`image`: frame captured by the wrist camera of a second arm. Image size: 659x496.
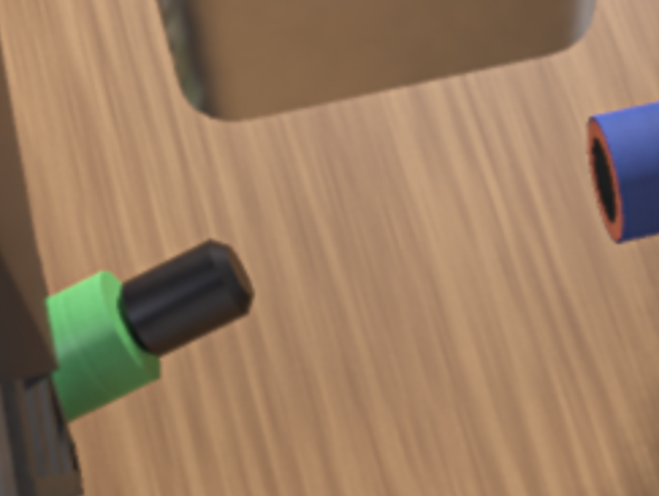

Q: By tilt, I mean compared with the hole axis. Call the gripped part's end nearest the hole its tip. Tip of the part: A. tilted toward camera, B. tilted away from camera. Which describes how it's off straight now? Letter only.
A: A

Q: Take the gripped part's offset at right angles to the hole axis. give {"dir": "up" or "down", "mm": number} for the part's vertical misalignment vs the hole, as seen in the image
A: {"dir": "down", "mm": 1.1}

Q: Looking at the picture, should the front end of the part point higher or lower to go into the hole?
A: lower

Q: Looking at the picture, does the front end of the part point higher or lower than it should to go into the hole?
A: higher

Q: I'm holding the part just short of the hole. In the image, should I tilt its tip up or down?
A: Down
